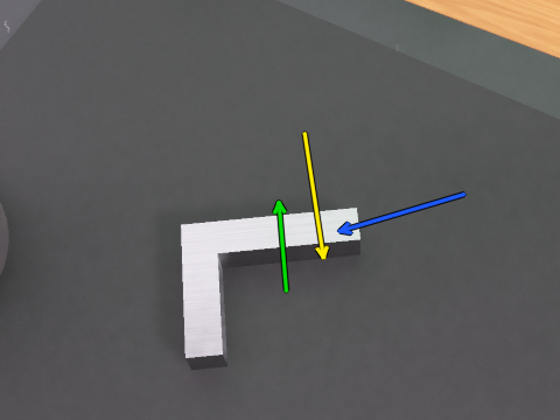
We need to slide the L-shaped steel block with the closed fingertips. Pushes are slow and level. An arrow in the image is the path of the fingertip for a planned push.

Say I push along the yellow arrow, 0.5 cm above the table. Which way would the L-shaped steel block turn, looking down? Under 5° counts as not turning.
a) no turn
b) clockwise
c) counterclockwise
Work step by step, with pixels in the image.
The push goes from [304, 133] to [323, 257].
In the image, it goes mostly down.
The center of mass is at [247, 266].
The push's line passes right of the center of mass.
Pushing down, right of the center of mass, turns it clockwise.
Answer: b
